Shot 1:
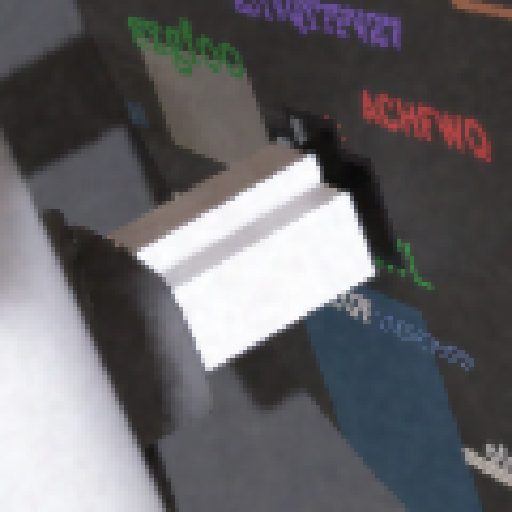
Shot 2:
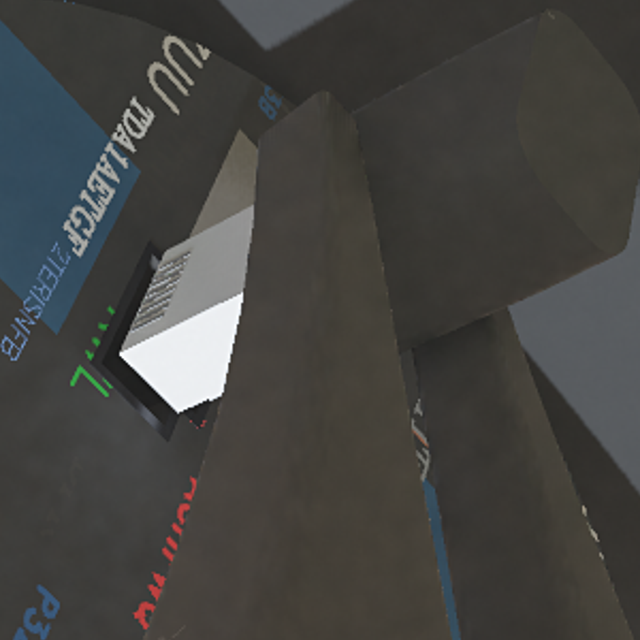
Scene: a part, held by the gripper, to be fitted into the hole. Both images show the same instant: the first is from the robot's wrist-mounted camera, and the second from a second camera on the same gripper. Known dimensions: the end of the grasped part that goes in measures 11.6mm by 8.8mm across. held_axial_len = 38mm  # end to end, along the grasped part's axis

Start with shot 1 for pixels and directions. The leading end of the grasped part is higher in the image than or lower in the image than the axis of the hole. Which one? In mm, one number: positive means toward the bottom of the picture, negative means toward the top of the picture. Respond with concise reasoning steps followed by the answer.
Leading end at (318, 213), hole at (334, 194)
Gap along the axis ≈ 1.9 mm
Pushed straight in, it lands at (339, 201)
Its miss has a component of 9.0 px toward the bottom of the picture
Scale that way ≈ 13.75 px/mm
Offset = 9.0 / 13.75 = 0.7 mm
Answer: 0.7
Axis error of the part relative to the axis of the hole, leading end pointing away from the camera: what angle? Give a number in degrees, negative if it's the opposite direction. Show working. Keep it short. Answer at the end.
Leading end at (318, 213)
10 mm back along its center line: (203, 278)
If it were straight, that would be at (203, 277)
The difference has a component of 1.3 px further from the camera
At about 4.67 px/mm, that's 1.3 / 4.67 = 0.3 mm
Its rear end leans asin(0.3 / 10) = 2° that way, so its leading end points nearer to the camera
Answer: -2
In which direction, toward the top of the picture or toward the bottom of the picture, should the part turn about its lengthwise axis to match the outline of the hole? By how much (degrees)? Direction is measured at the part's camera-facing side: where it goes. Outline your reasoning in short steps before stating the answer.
Across its leading end, its midline runs from (300, 160) to (336, 264)
Matched to the hole, that would run from (300, 160) to (336, 264)
So it's rolled about 0°
Answer: 0°
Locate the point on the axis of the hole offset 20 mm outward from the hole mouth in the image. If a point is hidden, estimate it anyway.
(102, 322)
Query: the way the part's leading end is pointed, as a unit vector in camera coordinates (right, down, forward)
[0.86, -0.48, 0.16]
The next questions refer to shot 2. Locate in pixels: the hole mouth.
(158, 338)
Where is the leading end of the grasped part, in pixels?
(169, 331)
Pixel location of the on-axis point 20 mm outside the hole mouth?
(358, 249)
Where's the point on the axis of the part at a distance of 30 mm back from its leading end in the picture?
(486, 175)
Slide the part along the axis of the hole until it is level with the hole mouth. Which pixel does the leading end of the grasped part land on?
(152, 338)
